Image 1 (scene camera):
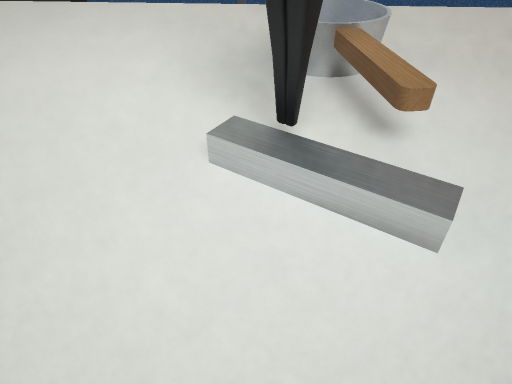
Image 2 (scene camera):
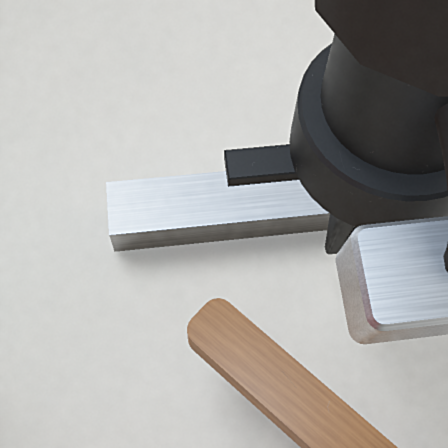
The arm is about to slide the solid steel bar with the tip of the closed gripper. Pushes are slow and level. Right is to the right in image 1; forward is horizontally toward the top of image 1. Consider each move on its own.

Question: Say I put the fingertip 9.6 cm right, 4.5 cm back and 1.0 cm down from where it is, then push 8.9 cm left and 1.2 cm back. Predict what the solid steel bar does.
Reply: It slides, and turns clockwise by about 20° (seen from above).

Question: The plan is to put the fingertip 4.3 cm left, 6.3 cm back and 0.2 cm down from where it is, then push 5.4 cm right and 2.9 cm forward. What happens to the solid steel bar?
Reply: It slides, and turns clockwise by about 15° (seen from above).

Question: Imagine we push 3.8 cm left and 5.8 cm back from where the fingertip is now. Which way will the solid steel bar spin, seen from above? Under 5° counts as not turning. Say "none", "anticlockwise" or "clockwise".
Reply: anticlockwise

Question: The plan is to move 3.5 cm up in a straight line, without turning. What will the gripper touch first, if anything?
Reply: Nothing

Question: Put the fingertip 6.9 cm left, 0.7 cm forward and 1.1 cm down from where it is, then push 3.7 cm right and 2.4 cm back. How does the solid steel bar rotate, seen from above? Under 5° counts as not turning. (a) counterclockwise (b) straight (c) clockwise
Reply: b

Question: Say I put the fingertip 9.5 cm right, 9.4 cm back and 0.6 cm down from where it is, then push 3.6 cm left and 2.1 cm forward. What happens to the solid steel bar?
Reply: It slides along with almost no turn.

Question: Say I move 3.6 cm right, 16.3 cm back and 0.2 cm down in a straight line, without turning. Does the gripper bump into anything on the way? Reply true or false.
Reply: true

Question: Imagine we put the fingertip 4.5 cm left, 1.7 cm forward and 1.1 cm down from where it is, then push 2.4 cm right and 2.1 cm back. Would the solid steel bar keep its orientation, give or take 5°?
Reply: Yes.

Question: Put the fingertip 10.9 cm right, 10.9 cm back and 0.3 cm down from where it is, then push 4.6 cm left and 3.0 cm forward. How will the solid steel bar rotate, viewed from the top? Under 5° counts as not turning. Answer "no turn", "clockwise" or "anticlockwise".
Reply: no turn

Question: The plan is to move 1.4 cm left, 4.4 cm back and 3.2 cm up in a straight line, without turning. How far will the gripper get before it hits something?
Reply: All the way

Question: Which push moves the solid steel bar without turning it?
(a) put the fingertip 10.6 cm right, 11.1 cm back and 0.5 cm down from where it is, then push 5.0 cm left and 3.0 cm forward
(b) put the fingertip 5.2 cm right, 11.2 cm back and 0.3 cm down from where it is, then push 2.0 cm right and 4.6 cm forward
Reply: (a)

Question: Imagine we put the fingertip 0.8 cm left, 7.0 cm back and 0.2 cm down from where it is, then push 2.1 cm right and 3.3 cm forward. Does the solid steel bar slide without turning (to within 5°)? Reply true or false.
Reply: false

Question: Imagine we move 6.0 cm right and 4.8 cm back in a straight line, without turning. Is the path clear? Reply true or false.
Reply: true

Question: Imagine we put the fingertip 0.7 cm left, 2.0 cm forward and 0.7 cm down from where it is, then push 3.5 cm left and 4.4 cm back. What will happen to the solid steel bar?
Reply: It slides, and turns counterclockwise by about 20° (seen from above).

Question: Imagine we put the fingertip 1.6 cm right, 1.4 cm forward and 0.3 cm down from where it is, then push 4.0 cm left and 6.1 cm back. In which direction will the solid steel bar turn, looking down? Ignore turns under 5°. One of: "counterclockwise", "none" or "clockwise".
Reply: counterclockwise
